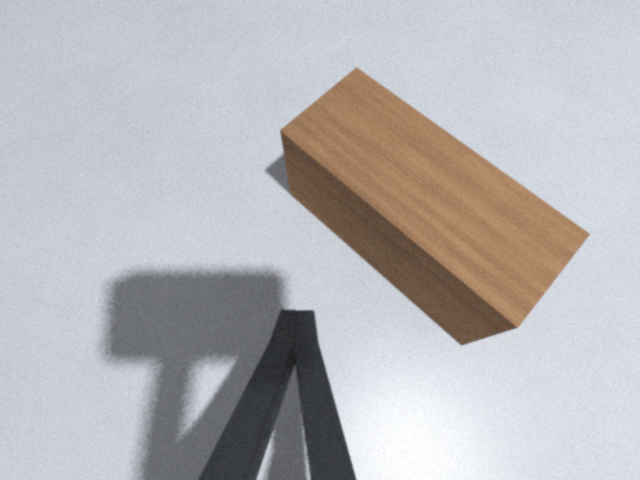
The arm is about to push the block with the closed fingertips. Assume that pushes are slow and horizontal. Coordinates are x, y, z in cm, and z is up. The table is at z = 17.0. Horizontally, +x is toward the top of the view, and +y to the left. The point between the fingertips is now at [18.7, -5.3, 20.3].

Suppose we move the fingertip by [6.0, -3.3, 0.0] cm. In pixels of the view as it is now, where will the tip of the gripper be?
[377, 182]

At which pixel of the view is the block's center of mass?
[410, 210]

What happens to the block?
It slides, and turns clockwise by about 25° (seen from above).
